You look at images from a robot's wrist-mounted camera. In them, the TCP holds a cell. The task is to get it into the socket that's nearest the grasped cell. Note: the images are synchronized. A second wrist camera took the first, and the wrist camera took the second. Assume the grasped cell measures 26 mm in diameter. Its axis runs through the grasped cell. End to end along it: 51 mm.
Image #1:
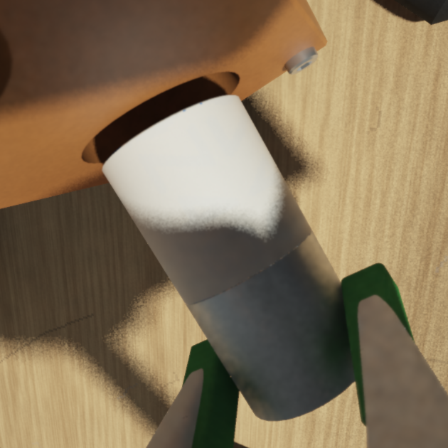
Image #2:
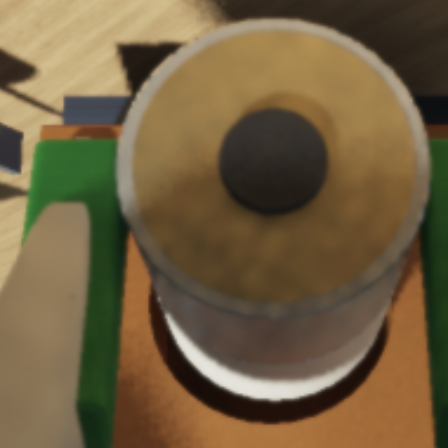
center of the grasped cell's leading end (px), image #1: (172, 134)
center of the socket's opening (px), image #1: (164, 120)
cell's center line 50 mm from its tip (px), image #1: (312, 373)
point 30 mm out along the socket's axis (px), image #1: (253, 273)
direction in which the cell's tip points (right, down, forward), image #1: [-0.49, -0.86, -0.16]
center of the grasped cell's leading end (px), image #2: (275, 288)
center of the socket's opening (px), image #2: (271, 301)
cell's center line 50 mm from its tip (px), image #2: (273, 163)
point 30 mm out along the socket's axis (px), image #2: (270, 240)
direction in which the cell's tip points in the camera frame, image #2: [0.00, 0.24, 0.97]
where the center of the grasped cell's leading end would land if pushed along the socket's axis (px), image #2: (275, 292)
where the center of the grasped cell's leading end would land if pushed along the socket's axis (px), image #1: (164, 122)

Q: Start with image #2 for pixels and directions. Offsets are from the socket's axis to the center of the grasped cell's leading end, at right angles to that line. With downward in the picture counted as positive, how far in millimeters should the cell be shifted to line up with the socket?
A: +1.0 mm

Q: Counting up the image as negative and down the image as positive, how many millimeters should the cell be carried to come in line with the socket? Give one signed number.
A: +1.0 mm

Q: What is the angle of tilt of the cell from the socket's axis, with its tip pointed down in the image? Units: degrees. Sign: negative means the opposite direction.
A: 0

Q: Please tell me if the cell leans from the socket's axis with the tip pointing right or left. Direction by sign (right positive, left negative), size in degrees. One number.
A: 0
